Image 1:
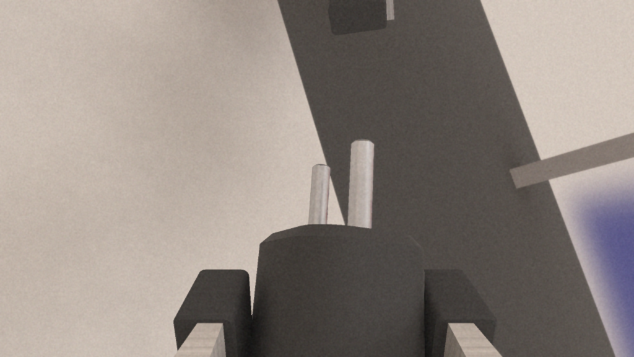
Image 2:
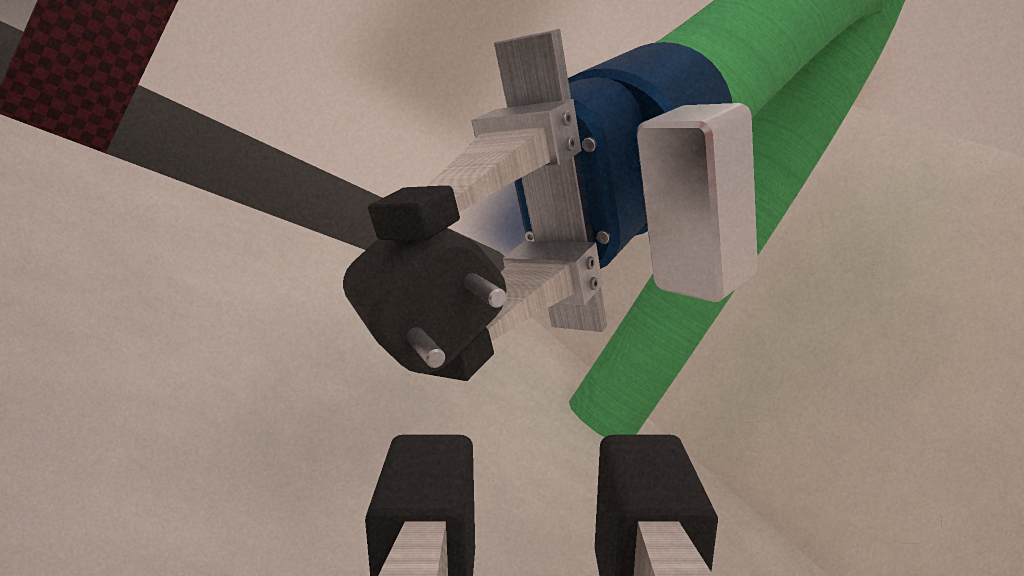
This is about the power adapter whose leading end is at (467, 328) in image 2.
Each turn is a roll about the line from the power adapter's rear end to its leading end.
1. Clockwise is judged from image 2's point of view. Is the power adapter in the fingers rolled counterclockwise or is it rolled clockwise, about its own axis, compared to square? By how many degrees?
Counterclockwise, 24°
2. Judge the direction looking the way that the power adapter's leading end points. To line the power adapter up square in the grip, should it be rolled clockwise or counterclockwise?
Counterclockwise
